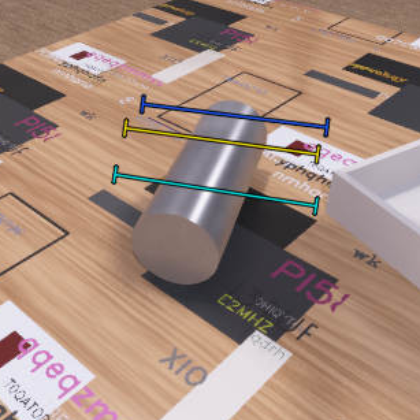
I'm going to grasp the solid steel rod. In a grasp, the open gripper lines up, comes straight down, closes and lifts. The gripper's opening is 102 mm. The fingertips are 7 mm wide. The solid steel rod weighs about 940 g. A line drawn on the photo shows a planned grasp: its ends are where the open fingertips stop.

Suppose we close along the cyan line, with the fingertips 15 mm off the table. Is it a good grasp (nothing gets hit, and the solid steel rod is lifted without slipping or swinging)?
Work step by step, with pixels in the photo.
Open fingertips: (115, 174) and (316, 205)
Way in: clear.
The fingers overlap it by 24 mm from their tips.
Width at the pads: 39 mm
Once gripped, the pads press on it head-on.
Weight: about 940 g
Center of mass: (207, 183), 3 mm horizontally from the middle of where it's gripped
The pads can hold that.
Answer: Yes
